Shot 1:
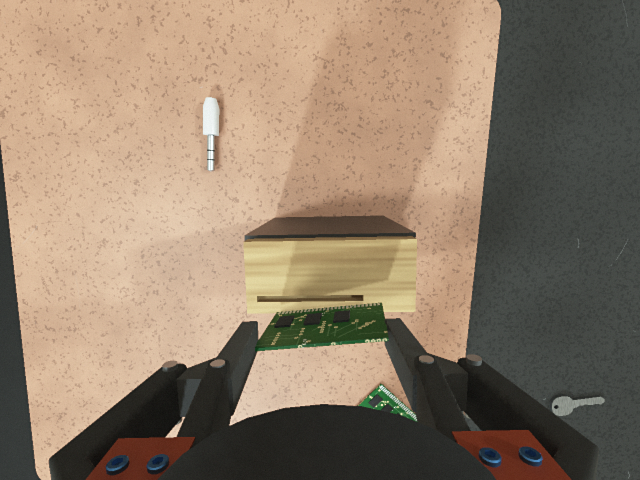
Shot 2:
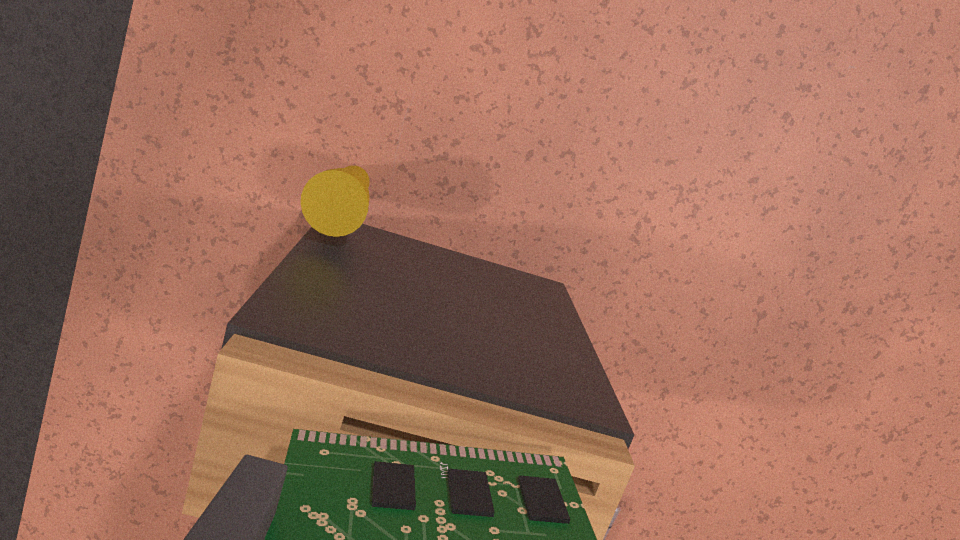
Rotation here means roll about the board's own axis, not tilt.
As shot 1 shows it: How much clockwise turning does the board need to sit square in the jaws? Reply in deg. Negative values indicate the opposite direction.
7

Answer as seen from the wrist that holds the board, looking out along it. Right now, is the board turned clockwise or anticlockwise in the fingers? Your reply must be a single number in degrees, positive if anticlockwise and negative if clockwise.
7
